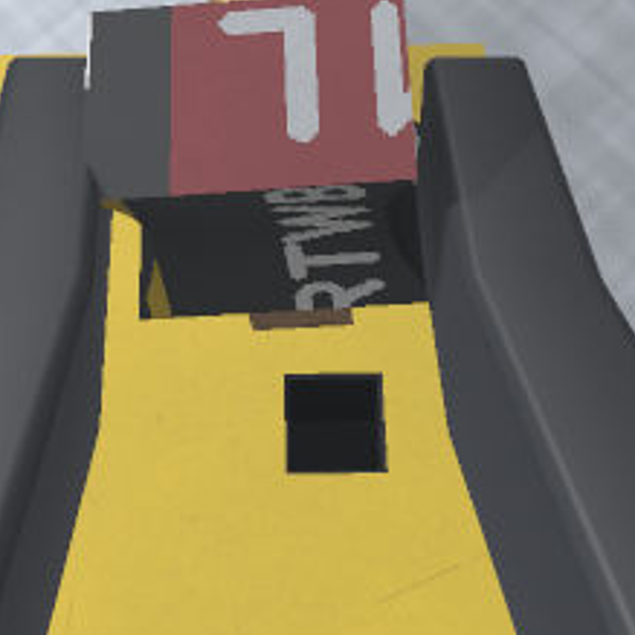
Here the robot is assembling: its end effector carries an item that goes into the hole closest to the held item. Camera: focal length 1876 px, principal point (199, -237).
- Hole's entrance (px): (334, 422)
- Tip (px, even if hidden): (302, 281)
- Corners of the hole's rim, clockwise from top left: (288, 378), (377, 376), (383, 468), (290, 469)
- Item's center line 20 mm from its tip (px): (277, 198)
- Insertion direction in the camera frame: [0.05, 0.61, 0.79]
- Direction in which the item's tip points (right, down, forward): [0.16, 0.60, 0.78]
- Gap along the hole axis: 29.7 mm
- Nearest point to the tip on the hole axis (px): (336, 324)
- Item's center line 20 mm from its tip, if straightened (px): (300, 198)
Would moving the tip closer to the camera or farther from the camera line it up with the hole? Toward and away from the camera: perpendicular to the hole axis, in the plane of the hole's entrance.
Closer
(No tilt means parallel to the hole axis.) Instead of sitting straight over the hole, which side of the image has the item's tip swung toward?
Right
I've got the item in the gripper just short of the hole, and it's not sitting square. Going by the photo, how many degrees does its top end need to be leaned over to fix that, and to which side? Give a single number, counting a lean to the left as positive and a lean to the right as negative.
-6°
